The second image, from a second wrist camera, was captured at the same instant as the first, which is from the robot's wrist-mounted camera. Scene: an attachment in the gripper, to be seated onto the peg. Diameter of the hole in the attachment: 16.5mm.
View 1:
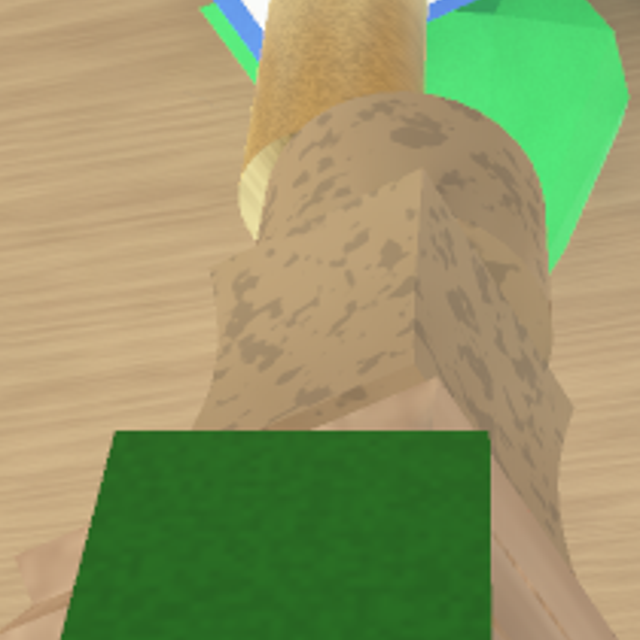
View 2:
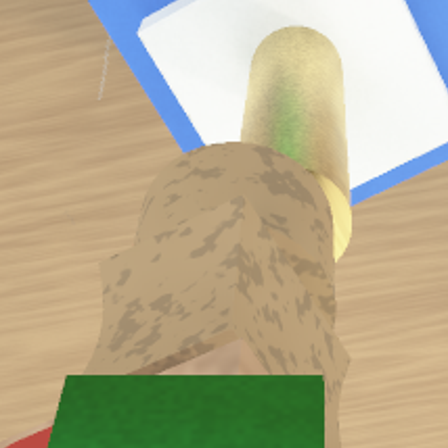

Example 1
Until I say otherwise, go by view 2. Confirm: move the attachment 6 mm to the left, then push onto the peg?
No. That move goes the wrong way. Swing the attachment's rear end 6 degrees nearer to the camera, pivoting on its leading end. Move the attachment 6 mm to the right. Then guide it straight on.
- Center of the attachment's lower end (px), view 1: (405, 216)
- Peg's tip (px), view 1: (329, 203)
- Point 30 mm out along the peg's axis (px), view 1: (305, 456)
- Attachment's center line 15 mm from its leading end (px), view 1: (399, 318)
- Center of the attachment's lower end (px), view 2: (237, 227)
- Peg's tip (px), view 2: (289, 224)
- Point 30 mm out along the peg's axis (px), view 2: (284, 351)
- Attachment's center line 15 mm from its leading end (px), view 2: (230, 297)
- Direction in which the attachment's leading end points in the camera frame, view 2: [0.00, -0.64, 0.77]
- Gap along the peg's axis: 1 mm
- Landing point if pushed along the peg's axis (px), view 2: (238, 222)
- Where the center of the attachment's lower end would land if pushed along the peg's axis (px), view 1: (405, 206)

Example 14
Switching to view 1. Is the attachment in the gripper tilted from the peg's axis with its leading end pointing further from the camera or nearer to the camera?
Further

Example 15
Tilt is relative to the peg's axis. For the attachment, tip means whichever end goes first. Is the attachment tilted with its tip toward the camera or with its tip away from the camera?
It's tilted 6° with its tip away from the camera.

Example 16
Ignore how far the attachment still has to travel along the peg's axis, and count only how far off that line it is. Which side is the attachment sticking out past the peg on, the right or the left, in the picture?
right
